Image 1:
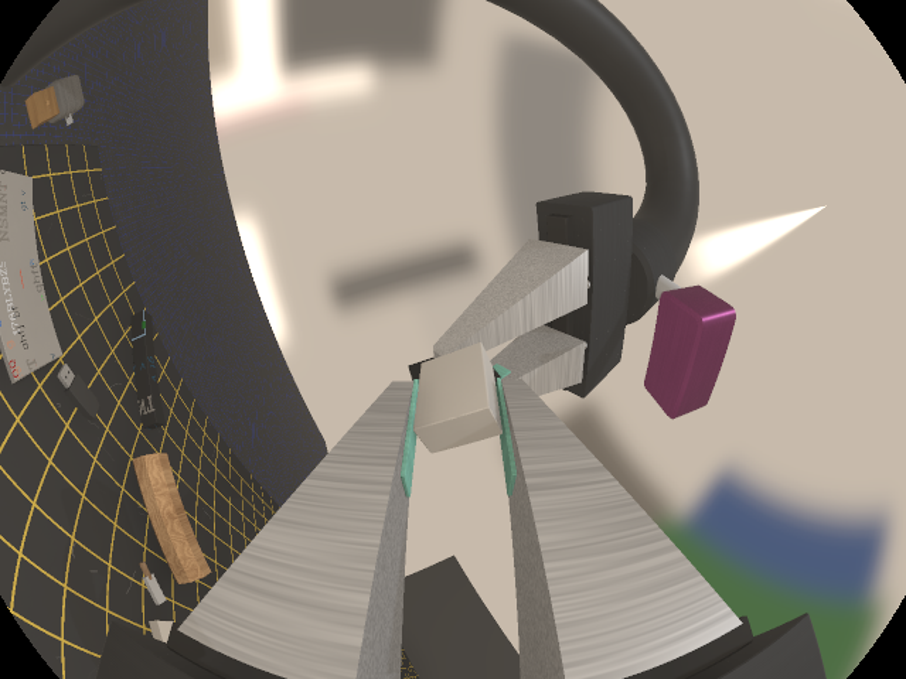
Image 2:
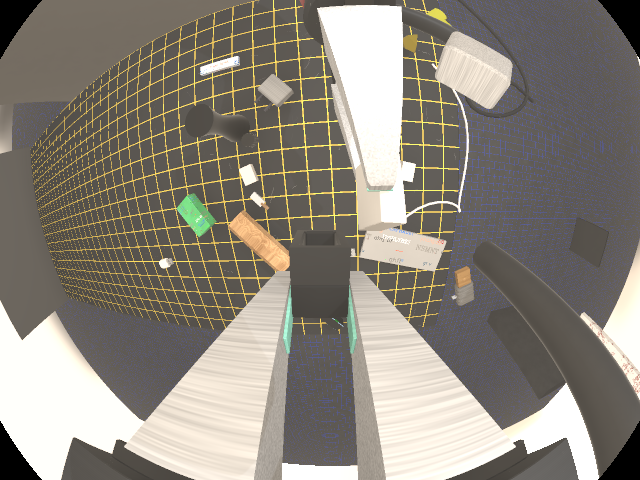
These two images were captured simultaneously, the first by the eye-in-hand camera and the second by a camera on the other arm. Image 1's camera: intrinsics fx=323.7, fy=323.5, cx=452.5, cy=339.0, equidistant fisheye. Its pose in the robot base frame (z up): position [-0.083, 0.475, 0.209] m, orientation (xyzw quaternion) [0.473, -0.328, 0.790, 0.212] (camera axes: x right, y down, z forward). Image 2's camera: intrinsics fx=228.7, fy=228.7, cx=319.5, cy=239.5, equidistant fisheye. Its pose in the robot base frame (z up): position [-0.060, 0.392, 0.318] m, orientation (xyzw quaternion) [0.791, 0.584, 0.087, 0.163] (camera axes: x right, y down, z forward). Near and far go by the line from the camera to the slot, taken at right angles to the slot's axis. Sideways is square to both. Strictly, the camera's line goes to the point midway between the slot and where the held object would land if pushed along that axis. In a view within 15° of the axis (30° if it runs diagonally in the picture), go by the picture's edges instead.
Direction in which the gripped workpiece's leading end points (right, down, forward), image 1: [0.00, -0.53, 0.85]
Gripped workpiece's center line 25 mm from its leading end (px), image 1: [458, 429]
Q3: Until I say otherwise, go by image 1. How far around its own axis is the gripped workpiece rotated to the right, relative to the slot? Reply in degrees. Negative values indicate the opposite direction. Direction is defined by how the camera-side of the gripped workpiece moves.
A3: -14
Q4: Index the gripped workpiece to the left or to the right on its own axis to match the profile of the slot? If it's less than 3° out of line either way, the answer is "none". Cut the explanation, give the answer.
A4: Right
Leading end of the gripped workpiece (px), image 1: [457, 365]
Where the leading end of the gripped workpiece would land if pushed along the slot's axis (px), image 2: [380, 236]
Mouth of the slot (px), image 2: [320, 237]
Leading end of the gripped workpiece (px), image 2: [381, 227]
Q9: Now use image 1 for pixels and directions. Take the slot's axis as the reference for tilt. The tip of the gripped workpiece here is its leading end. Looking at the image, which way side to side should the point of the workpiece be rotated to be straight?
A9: Left
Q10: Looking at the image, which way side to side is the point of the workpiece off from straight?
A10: Right
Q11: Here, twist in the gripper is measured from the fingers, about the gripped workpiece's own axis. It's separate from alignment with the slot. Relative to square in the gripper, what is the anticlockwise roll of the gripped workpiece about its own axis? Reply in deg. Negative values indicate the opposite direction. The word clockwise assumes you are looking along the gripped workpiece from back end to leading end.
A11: 22
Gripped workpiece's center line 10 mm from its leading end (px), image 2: [379, 200]
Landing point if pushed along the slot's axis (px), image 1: [453, 359]
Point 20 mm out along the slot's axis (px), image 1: [491, 450]
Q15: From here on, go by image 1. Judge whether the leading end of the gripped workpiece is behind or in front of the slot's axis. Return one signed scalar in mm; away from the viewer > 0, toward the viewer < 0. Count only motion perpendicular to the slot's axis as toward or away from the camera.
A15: -21.6
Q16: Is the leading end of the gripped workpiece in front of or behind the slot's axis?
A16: In front
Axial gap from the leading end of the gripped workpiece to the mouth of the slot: 3.5 mm
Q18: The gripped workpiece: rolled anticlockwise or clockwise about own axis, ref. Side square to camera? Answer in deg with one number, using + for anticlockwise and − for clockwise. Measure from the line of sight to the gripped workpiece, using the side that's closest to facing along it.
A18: 22
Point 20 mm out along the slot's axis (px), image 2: [320, 179]
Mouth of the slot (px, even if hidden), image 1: [467, 409]
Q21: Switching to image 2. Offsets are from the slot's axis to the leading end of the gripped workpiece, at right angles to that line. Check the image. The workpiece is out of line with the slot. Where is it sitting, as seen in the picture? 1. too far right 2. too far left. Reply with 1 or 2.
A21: 1
